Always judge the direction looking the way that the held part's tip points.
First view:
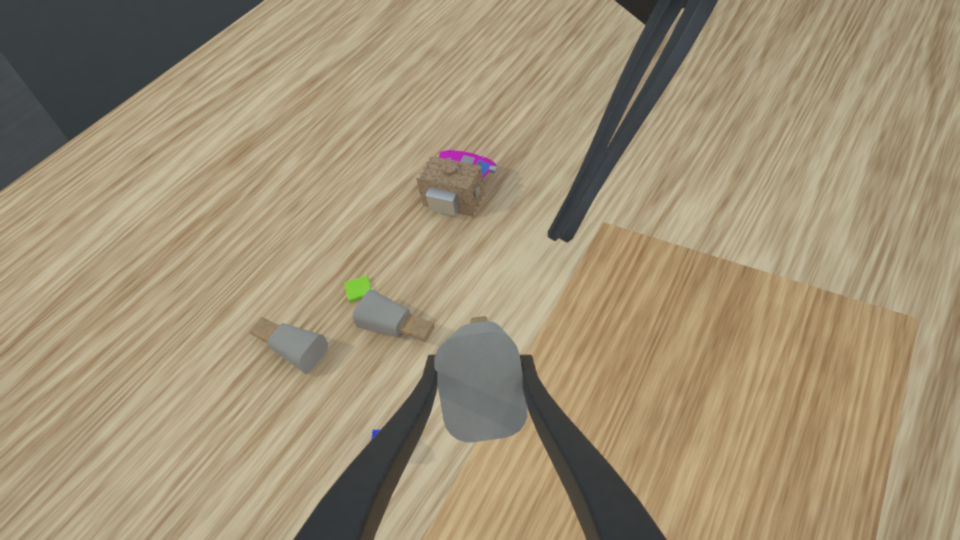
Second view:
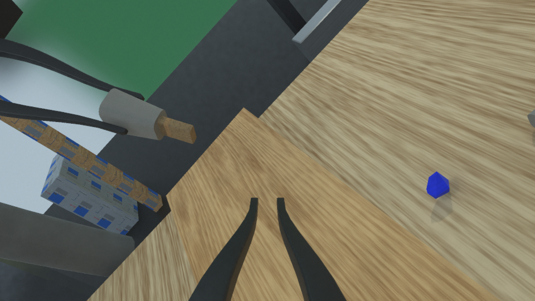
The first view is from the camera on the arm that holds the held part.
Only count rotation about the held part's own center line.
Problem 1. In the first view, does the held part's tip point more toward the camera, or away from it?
away
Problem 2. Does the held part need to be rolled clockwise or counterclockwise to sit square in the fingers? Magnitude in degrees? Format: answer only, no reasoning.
clockwise, 8.5 deg
